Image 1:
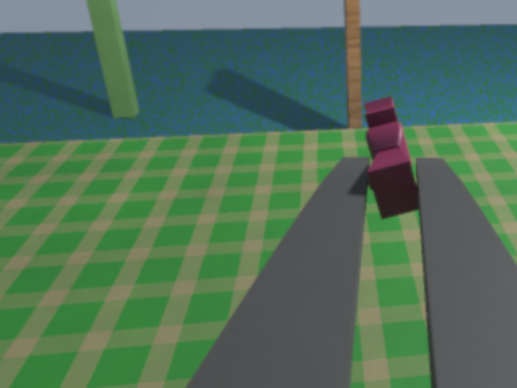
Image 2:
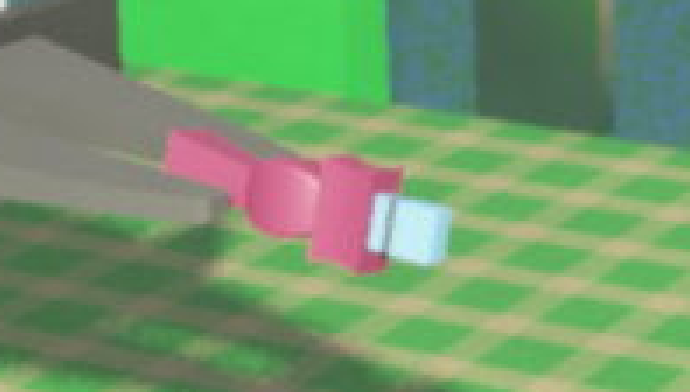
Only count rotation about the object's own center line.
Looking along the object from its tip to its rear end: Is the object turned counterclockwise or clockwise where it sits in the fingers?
Clockwise
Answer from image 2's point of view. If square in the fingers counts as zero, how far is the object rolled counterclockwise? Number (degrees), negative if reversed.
-15
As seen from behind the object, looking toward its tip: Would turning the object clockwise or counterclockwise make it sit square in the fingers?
Clockwise
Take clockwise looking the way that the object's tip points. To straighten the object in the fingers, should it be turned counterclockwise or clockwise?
Clockwise
